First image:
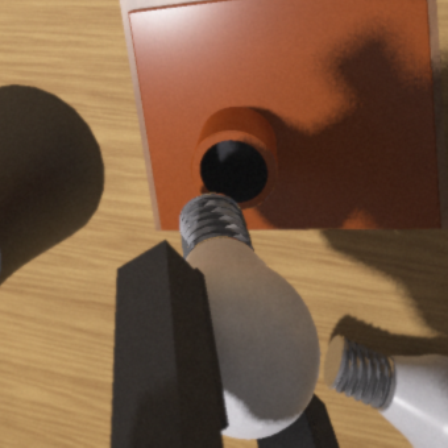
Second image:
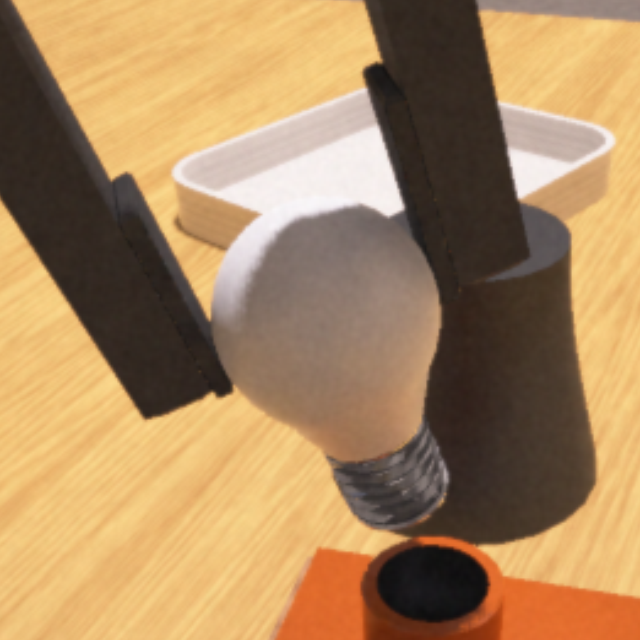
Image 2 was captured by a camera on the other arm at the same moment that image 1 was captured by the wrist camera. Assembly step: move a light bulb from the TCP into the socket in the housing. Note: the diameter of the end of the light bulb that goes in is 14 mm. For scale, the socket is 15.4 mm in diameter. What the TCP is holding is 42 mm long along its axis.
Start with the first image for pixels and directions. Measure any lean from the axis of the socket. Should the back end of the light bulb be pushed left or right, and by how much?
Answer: Left, 14.9°
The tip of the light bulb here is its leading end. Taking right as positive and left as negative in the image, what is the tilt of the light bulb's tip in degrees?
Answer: -14.9°
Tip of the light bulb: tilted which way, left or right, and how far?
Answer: 14.9° to the left
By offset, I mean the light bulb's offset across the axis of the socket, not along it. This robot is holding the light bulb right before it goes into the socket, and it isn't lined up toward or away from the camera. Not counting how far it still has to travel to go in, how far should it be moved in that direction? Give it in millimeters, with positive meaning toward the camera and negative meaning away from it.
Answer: +6.8 mm
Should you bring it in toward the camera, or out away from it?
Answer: In toward the camera
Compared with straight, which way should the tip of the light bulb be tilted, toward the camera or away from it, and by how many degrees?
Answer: Away from the camera, 9.3°
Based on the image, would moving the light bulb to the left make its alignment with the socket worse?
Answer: Yes
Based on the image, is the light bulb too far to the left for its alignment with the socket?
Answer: Yes
